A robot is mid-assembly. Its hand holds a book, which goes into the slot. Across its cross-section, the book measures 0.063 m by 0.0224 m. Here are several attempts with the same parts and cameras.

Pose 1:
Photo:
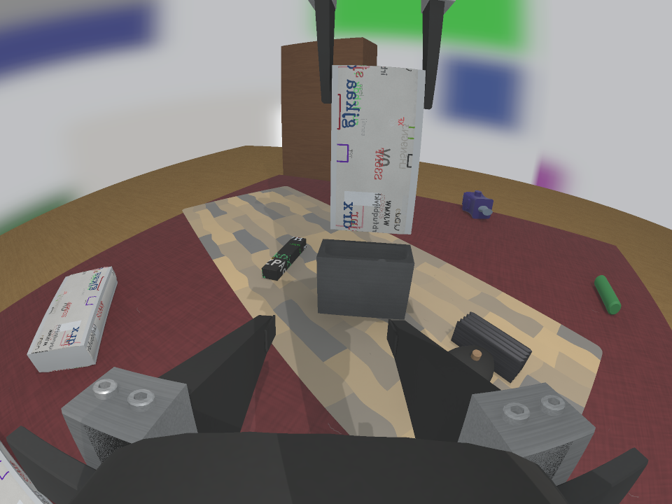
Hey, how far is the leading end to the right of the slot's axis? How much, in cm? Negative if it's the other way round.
0.2

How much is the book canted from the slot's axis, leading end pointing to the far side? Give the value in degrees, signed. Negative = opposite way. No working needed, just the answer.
0

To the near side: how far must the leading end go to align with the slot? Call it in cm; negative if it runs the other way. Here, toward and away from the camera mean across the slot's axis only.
2.0
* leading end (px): (370, 226)

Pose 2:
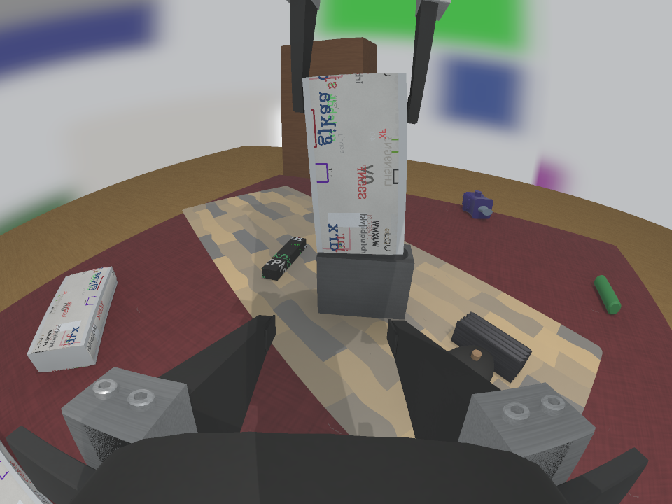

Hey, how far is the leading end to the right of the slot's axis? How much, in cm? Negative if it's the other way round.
-0.5

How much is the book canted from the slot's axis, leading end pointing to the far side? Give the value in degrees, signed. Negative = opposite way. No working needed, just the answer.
1

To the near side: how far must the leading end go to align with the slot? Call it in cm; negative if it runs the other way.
-0.1
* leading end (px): (360, 246)

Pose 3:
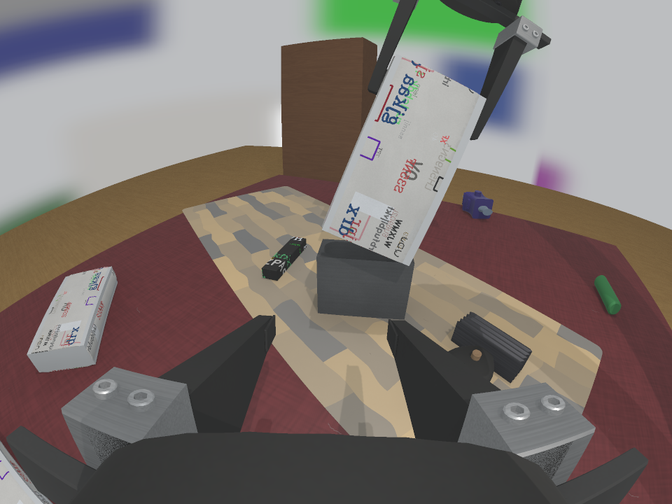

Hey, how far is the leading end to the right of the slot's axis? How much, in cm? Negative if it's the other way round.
-0.1

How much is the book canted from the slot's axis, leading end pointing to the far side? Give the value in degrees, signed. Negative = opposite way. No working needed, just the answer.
-9

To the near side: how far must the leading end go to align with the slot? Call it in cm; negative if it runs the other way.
-1.7
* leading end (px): (365, 243)

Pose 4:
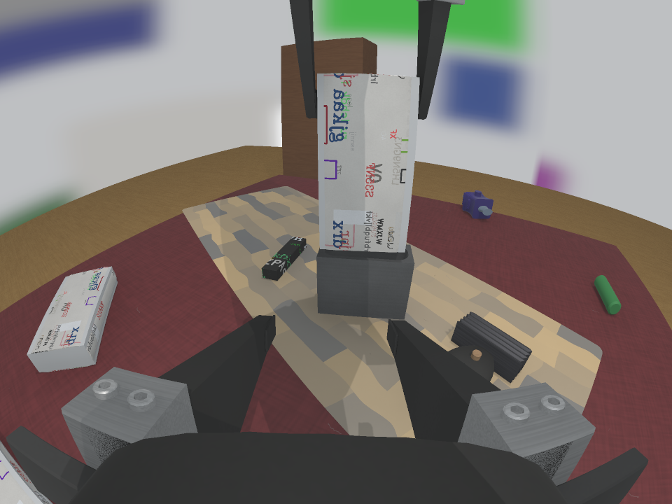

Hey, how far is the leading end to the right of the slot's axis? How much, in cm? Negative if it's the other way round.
-0.4

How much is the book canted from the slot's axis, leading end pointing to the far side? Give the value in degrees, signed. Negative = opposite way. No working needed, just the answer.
1

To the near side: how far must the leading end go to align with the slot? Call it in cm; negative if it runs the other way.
0.2
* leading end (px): (361, 244)

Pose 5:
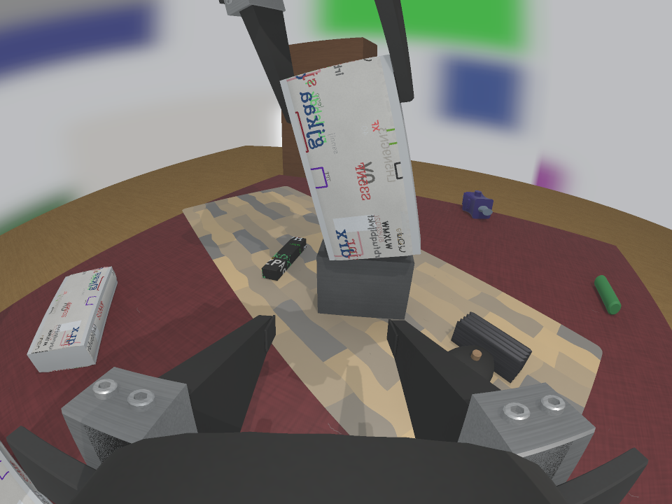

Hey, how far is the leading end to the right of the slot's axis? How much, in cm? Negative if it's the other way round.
0.6

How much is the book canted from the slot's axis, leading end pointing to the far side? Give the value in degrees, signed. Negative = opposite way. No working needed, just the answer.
4

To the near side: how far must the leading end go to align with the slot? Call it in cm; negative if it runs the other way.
-1.6
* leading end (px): (375, 249)

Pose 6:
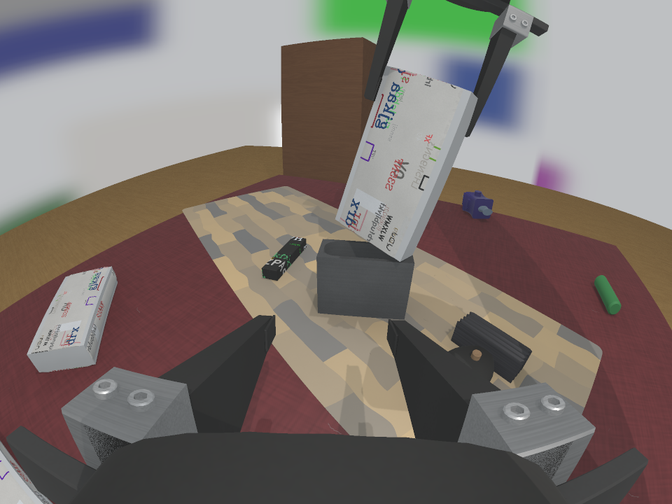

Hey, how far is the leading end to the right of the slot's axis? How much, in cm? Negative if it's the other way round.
0.4

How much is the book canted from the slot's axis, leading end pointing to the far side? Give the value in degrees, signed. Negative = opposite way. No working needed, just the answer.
0

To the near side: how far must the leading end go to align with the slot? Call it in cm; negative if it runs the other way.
0.7
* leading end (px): (372, 236)

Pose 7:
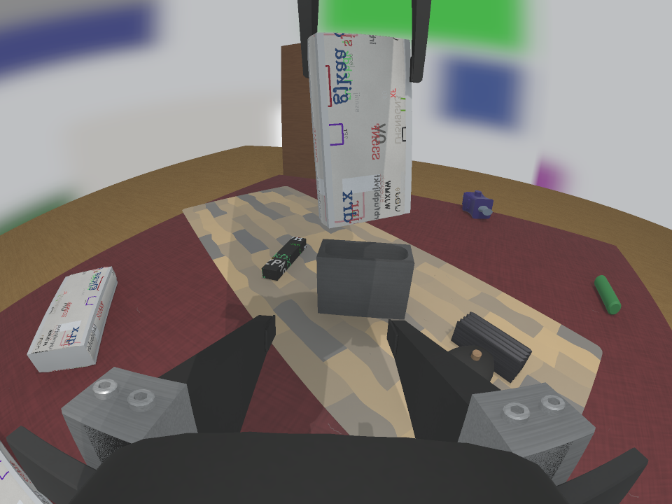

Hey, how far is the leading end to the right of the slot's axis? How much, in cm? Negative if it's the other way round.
-0.3

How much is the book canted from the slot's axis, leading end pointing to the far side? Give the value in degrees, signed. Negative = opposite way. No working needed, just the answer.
0

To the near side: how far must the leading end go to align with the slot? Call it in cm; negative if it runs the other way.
-0.2
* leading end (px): (364, 215)
